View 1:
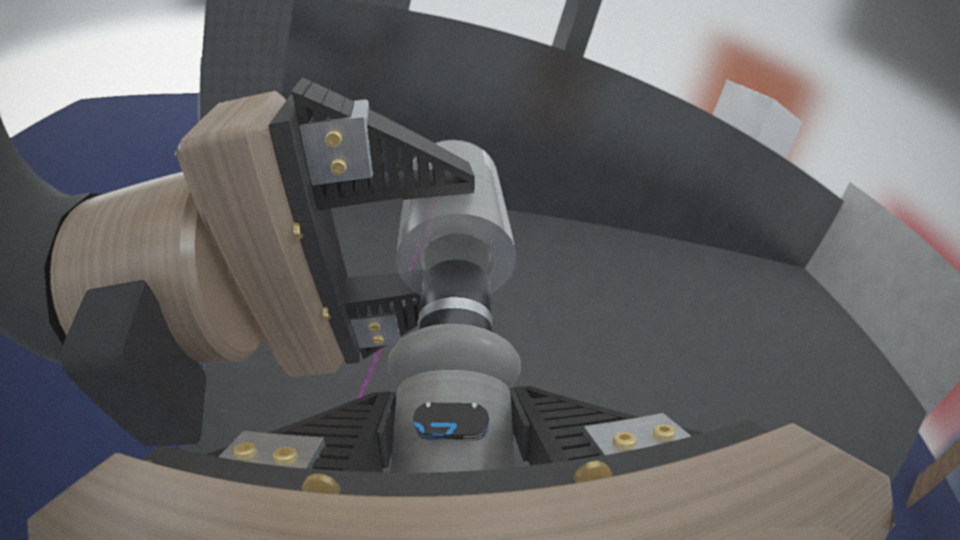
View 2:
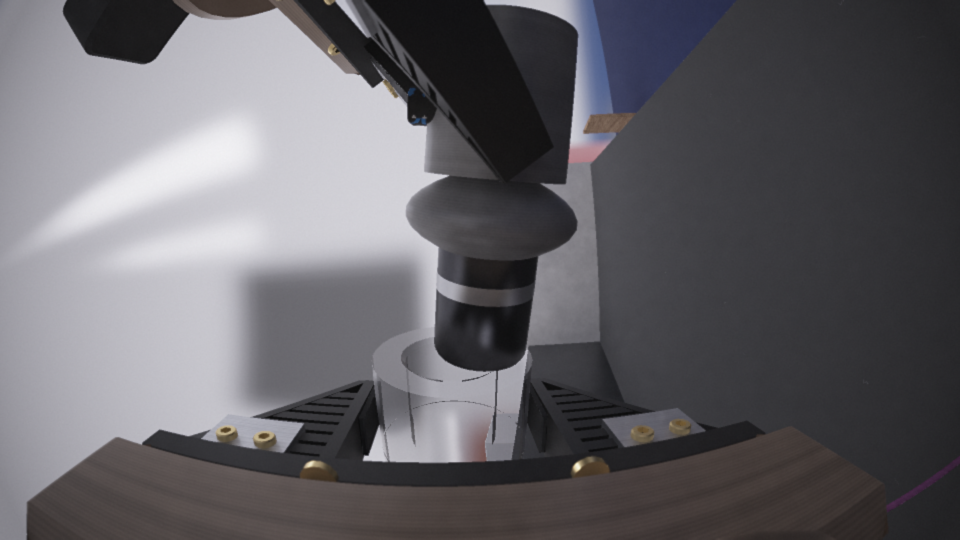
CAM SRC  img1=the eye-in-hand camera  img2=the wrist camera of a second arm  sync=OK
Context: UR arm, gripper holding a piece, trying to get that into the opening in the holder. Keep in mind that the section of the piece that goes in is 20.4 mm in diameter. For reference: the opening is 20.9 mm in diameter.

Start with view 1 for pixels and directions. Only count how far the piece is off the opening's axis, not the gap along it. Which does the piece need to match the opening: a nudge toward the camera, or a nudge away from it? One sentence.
It needs a nudge toward the camera.

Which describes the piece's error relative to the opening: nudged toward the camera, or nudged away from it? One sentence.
It's nudged away from the camera.

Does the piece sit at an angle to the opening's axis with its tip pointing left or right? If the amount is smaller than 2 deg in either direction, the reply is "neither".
right

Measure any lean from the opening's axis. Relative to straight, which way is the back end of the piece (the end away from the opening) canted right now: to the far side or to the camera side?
Far side

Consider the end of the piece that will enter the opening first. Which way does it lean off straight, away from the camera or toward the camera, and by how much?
Toward the camera, 3°

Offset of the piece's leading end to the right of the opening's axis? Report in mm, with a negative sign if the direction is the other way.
0

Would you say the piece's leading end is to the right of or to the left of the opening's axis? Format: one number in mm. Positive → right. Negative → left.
0
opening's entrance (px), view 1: (456, 263)
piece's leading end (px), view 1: (456, 281)
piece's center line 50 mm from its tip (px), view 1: (453, 443)
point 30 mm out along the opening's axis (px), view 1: (461, 346)
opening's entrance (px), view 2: (451, 355)
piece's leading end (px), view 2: (479, 348)
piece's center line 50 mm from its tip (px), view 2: (500, 113)
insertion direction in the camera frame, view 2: [-0.01, 0.97, 0.23]
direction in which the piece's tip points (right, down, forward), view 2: [-0.08, 0.95, 0.29]
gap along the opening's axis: 2 mm
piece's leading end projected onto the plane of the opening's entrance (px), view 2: (479, 355)
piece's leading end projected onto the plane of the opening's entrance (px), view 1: (456, 278)
